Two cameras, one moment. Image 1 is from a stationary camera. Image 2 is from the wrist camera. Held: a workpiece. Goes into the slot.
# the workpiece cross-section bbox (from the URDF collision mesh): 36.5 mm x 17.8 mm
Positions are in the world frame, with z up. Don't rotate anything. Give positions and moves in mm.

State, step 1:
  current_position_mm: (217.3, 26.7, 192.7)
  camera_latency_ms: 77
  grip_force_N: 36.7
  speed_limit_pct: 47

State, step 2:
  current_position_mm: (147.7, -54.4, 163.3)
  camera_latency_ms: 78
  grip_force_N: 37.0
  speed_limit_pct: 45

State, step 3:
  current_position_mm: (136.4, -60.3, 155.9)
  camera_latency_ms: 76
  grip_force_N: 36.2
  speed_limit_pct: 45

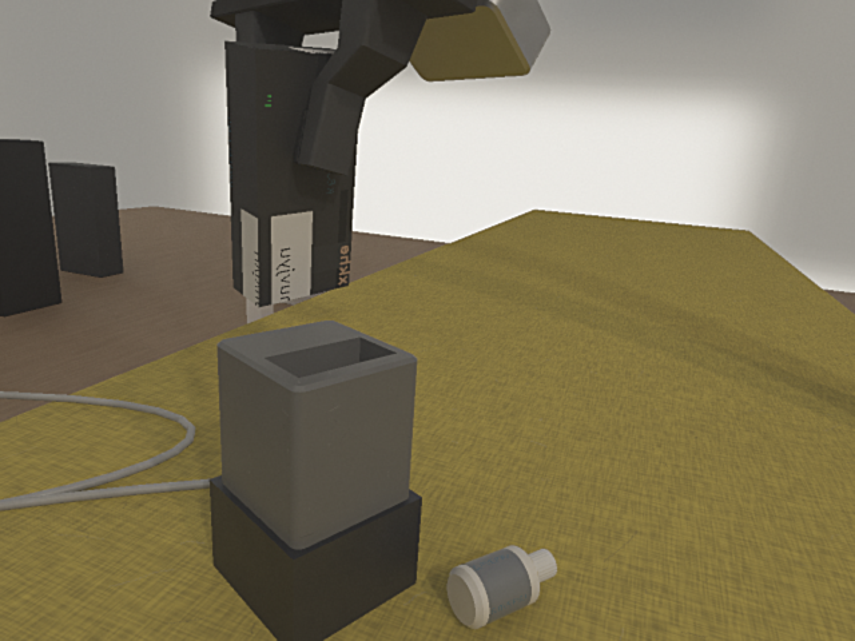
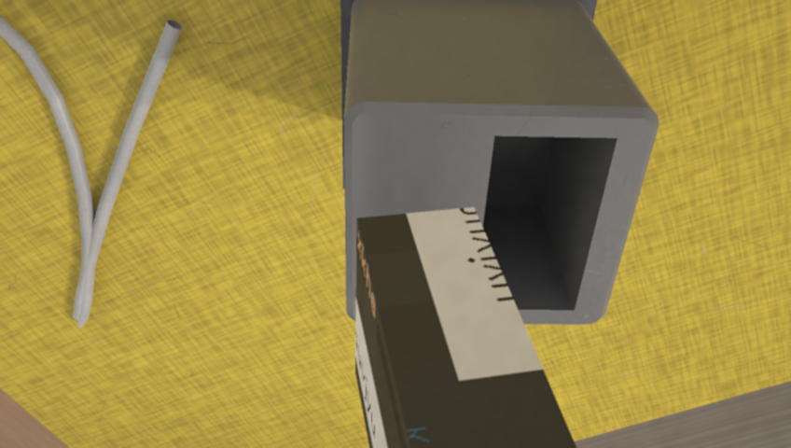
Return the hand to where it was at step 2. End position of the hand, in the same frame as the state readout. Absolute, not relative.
(147.7, -54.4, 163.3)
